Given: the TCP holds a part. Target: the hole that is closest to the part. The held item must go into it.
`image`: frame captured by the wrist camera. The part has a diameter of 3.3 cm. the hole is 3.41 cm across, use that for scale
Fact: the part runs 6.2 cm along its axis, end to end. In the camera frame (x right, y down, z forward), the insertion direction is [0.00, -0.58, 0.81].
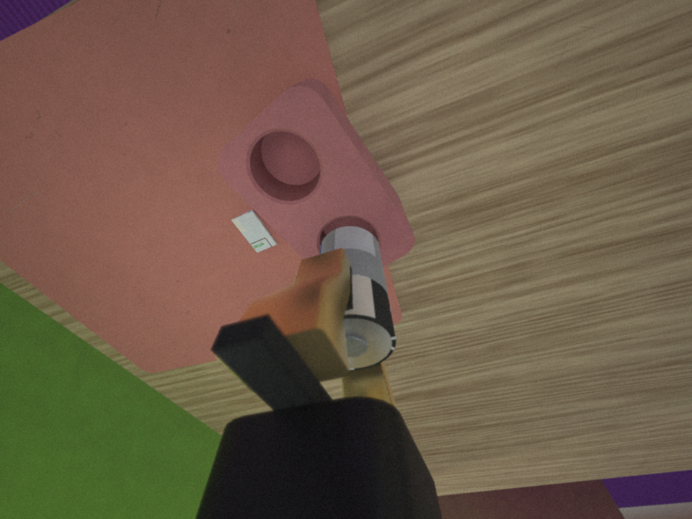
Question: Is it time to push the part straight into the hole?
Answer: Yes. It's lined up and straight, so push it straight in.
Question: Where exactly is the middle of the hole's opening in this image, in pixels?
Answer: (348, 244)
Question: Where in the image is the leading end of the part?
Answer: (349, 251)
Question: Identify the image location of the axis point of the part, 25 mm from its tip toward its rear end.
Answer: (350, 281)
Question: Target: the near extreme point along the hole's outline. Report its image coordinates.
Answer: (348, 217)
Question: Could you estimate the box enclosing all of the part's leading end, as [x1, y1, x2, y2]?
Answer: [319, 225, 379, 274]
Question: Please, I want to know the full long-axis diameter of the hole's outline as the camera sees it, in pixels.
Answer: 59
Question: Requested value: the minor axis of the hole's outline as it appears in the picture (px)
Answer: 49
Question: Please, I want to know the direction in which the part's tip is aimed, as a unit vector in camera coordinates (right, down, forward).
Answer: [0.00, -0.58, 0.81]
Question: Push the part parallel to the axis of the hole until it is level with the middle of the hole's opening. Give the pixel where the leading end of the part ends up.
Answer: (349, 244)
